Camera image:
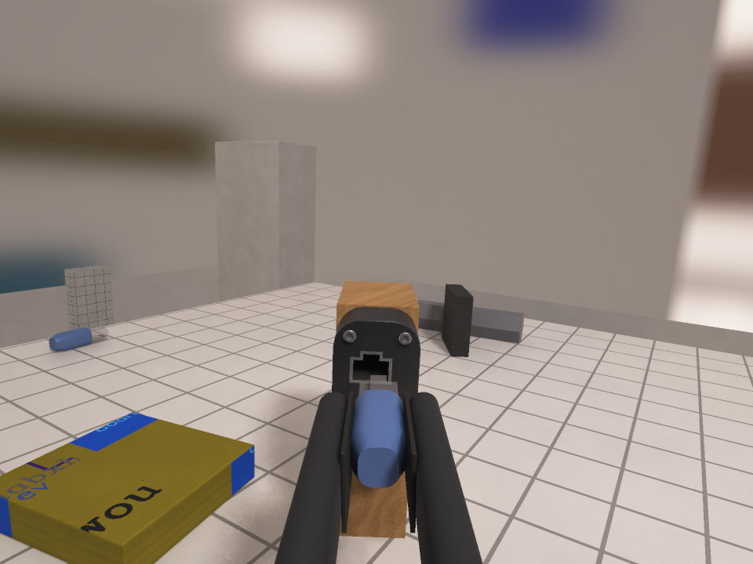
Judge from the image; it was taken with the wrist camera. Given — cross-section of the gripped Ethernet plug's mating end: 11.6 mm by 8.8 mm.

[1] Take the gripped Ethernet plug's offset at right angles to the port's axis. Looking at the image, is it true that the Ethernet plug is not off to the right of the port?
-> No
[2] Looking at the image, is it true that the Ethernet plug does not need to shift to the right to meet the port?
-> Yes
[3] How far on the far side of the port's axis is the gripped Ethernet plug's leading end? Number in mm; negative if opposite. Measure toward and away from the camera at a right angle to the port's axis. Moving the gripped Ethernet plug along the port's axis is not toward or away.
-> 2.2
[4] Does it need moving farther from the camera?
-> No.
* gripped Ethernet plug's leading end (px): [378, 391]
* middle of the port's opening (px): [370, 370]
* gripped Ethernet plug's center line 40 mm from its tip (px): [378, 460]
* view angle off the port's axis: 21°
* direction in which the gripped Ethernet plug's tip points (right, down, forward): [0.00, -0.21, 0.98]
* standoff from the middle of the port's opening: 12.4 mm
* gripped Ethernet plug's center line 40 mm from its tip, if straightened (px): [378, 460]
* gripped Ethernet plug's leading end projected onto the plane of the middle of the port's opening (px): [378, 376]
